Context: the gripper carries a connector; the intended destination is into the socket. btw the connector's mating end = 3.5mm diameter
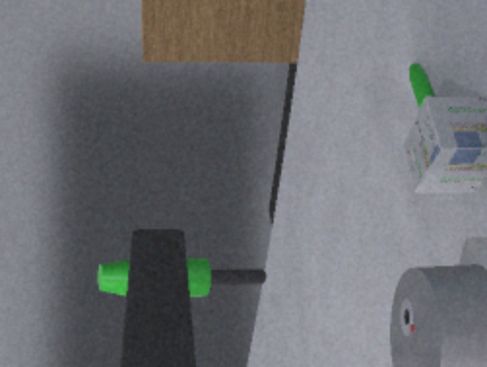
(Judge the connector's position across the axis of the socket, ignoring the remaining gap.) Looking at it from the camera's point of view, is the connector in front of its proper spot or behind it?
front
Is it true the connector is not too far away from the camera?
Yes
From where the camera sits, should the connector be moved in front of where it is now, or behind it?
behind
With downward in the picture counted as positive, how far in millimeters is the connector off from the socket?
-10.6 mm
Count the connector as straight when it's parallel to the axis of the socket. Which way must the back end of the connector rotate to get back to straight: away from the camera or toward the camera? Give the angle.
Away from the camera, 14.2°
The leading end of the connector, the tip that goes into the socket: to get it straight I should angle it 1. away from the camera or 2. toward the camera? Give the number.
2
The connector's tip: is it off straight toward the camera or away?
Away, by 14.2°.
